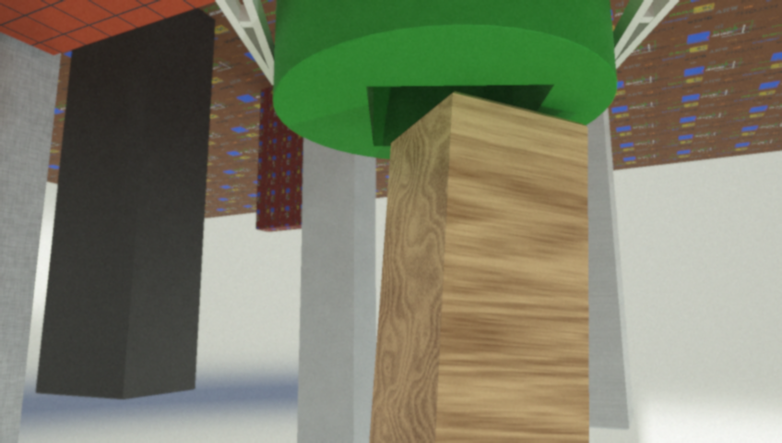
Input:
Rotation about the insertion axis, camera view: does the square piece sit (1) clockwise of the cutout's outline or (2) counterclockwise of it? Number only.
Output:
1
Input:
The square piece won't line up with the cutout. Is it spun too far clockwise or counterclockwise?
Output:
It's spun 22.0° too far clockwise.
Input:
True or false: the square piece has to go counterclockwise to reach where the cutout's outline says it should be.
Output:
True.
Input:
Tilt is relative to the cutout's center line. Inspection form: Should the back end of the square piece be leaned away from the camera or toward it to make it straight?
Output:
The back end should be leaned 2.1° away from the camera.
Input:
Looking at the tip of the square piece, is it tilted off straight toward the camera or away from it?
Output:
Away
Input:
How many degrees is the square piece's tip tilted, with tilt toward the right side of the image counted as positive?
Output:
4.2°
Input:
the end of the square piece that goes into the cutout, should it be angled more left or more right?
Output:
left
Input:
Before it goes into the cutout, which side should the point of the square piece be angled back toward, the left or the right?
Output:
It should be angled back toward the left.
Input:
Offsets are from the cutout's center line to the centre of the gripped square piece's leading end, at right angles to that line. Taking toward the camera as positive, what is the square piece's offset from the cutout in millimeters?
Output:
-3.1 mm
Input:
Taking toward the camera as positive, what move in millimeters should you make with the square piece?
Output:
3.1 mm
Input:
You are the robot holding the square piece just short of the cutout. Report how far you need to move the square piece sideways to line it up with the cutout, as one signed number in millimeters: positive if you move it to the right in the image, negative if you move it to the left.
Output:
-8.9 mm
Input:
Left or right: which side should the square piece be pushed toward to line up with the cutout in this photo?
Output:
left
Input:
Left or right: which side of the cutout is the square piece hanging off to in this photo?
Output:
right
